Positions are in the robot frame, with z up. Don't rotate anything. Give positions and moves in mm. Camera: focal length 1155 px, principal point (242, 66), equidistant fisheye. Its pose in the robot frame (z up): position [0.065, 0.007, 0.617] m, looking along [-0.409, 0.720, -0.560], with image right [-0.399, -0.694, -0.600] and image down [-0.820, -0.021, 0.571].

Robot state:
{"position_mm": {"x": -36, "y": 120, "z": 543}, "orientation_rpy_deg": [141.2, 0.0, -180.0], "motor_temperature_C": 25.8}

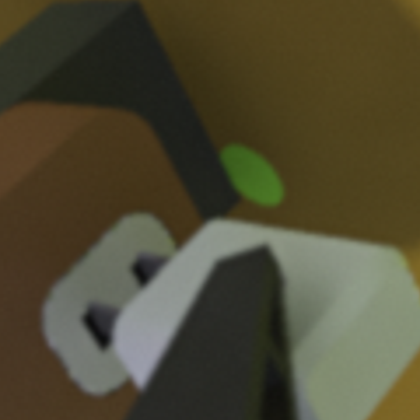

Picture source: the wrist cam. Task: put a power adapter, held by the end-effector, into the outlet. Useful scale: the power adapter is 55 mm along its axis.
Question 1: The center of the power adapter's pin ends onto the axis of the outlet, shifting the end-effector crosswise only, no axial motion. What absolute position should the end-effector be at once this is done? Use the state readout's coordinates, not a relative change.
{"x": -38, "y": 120, "z": 544}

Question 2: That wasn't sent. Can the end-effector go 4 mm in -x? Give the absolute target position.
{"x": -40, "y": 120, "z": 543}
